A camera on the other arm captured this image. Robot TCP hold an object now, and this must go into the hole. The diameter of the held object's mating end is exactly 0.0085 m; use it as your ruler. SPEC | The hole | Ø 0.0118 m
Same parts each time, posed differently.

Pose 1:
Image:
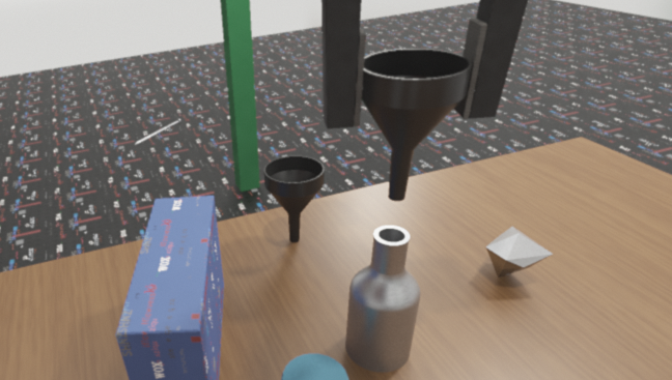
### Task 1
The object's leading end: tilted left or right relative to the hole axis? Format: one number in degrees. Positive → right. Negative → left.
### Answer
0

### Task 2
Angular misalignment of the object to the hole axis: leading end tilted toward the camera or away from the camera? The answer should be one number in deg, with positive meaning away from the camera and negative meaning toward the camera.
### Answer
0

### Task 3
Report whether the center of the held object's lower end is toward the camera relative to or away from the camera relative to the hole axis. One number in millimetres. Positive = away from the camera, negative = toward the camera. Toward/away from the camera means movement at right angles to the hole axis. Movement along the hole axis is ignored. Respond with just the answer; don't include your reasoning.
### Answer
0.0

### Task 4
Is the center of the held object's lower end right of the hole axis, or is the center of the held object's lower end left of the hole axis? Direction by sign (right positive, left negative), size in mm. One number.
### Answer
0.0
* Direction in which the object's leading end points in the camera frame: [0.08, 0.81, 0.58]

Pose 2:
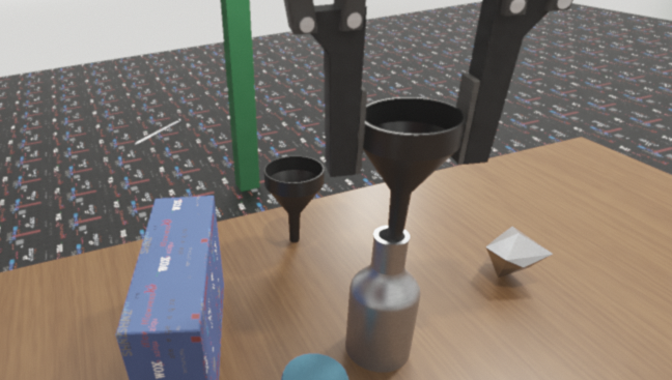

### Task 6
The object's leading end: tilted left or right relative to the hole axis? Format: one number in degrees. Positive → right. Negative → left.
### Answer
0

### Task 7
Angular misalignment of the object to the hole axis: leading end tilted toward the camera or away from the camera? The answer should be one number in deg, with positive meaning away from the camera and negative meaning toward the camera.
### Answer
0

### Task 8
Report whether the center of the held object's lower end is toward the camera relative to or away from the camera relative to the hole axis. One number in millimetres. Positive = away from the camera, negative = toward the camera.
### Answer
-1.0

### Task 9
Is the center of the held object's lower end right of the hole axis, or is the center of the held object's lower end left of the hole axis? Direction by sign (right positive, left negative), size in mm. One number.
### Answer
1.4
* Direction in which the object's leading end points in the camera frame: [0.08, 0.81, 0.58]

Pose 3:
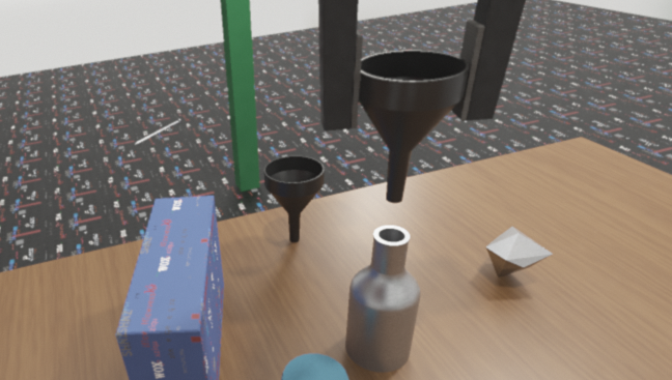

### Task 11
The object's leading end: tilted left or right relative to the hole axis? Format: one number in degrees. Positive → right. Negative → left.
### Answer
0

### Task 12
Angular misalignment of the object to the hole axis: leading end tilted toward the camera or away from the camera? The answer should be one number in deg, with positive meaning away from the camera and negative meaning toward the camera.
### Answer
0

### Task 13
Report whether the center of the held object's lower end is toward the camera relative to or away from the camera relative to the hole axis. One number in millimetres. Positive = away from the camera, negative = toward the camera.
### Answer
-1.1

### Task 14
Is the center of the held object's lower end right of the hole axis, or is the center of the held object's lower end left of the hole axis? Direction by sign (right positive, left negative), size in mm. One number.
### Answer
-0.8
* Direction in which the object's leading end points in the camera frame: [0.08, 0.81, 0.57]

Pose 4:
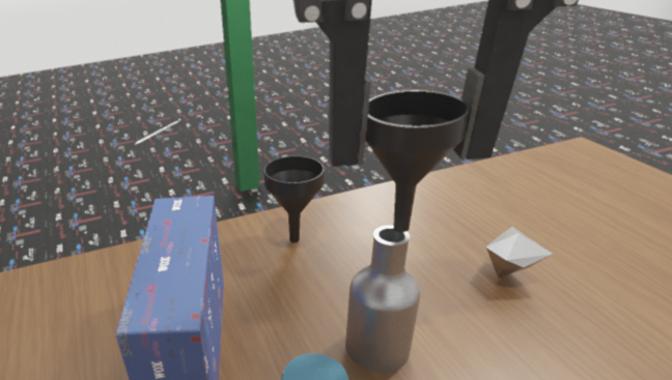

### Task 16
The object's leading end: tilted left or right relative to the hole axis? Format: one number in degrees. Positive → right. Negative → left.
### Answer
1

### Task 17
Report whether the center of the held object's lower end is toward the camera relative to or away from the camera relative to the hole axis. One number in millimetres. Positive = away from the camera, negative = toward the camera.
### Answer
3.0

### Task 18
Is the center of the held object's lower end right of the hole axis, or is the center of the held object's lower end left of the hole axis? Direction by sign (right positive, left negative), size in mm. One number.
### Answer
3.6
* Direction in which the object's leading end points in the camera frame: [0.10, 0.81, 0.57]
